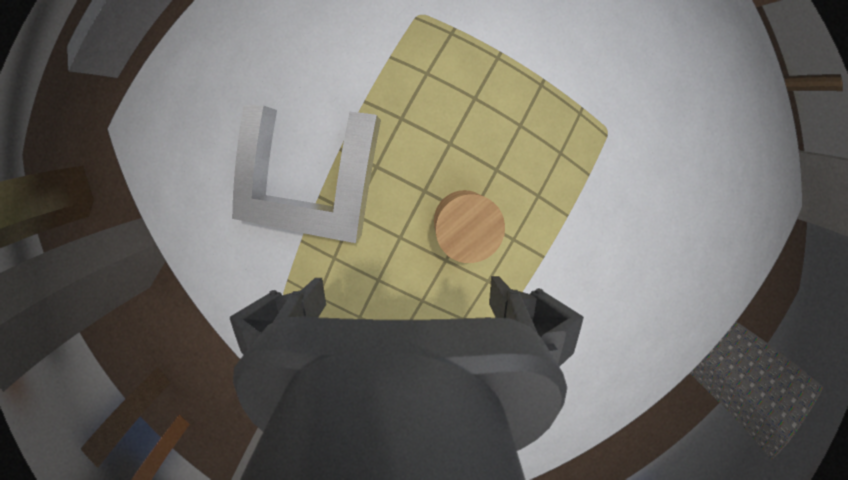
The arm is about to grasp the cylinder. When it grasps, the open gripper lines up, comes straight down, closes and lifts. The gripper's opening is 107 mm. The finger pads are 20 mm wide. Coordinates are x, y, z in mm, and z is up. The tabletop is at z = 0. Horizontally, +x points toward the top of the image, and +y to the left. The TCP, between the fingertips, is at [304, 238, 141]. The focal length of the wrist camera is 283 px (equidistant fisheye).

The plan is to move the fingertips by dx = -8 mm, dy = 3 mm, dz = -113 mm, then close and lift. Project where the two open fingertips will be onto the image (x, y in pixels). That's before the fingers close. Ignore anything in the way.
[356, 252] and [461, 250]

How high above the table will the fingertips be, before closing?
28 mm

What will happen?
A finger hits the cylinder on the way in.
